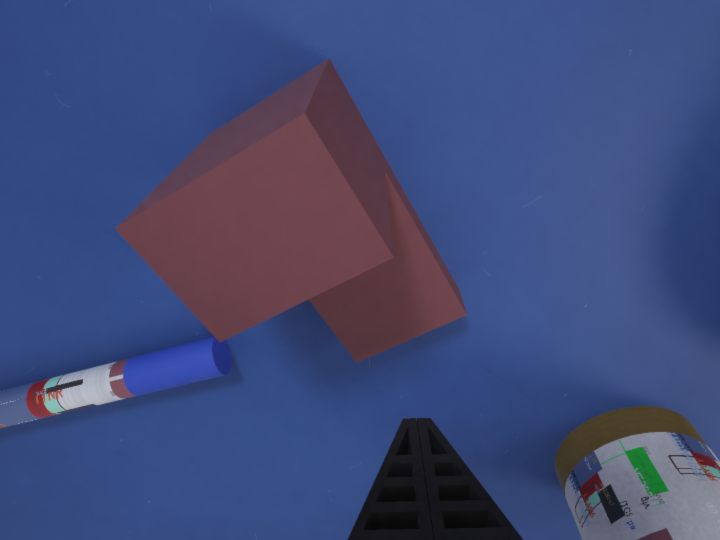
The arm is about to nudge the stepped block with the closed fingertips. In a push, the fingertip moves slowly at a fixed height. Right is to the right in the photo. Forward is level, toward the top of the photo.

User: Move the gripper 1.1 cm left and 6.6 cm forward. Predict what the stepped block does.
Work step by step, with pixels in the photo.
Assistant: The push goes from (416, 437) to (385, 225).
In the photo, it goes mostly up.
The center of mass is at (313, 212). Projected to the push's height, it's at (298, 283).
The push's line passes right of the center of mass.
Pushing up, right of the center of mass, turns it counterclockwise.
Answer: It slides, and turns counterclockwise by about 20° (seen from above).

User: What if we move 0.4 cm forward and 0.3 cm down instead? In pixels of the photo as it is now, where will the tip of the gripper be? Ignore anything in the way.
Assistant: (416, 421)

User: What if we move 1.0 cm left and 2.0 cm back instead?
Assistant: (380, 482)

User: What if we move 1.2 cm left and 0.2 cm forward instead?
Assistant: (374, 432)

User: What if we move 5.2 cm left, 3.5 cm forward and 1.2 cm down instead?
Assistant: (227, 309)

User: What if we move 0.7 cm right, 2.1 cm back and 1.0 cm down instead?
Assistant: (430, 457)

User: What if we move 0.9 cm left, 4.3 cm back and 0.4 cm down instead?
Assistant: (379, 515)

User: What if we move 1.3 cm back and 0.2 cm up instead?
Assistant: (414, 473)
